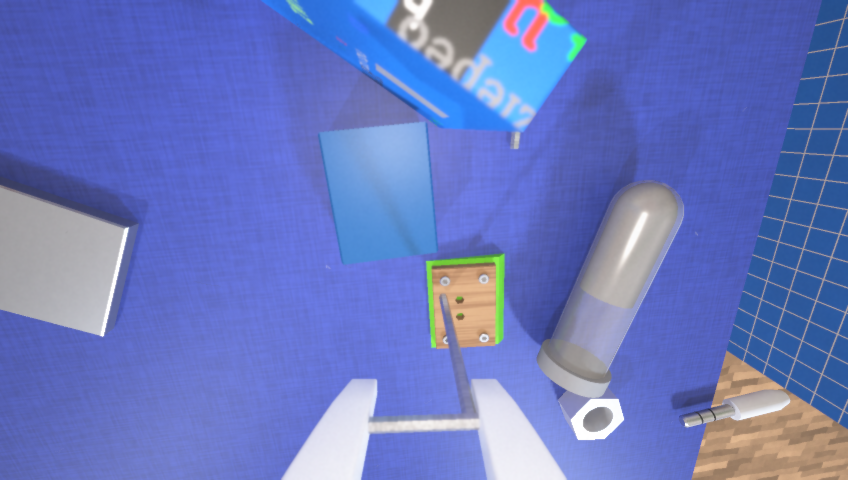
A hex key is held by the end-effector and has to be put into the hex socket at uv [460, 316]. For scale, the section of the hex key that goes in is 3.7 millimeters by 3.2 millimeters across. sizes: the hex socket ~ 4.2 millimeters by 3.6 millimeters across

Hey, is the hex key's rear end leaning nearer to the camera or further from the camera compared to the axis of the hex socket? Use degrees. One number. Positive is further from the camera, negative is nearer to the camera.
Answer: -2
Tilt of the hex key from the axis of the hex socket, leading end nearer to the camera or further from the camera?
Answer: further
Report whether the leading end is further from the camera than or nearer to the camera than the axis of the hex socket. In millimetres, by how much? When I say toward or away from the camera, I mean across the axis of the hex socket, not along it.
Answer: 12.8 mm nearer
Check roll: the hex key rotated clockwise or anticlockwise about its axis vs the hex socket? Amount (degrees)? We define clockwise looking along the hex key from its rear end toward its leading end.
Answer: Unclear from this view: somewhere between 14 degrees clockwise and 19 degrees anticlockwise. I'd look again from closer, or from another side.
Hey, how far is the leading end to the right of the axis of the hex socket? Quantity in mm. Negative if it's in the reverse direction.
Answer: -6.0
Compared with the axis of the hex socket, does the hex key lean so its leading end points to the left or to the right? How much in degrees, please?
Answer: 3 degrees left
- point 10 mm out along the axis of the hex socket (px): (462, 329)
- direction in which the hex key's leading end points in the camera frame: [-0.04, -0.27, 0.96]
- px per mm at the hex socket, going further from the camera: 1.9
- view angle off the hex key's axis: 26 degrees
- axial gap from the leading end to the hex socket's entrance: 2.8 mm
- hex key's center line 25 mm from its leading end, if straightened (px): (447, 329)
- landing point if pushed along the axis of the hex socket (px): (442, 293)
